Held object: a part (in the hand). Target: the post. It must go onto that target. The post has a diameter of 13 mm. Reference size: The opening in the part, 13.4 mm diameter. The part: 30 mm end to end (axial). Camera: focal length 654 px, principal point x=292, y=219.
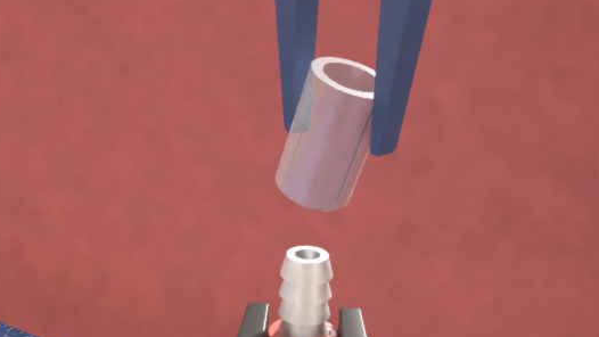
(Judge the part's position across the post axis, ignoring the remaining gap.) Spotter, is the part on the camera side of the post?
No
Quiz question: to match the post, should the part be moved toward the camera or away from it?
Toward it
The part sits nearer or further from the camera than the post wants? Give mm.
Further, 4.2 mm.
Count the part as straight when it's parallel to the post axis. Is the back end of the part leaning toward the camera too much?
Yes
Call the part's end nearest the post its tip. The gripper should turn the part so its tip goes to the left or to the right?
So the tip goes to the right.
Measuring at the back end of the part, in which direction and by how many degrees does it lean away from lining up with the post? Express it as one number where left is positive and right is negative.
-14.1°
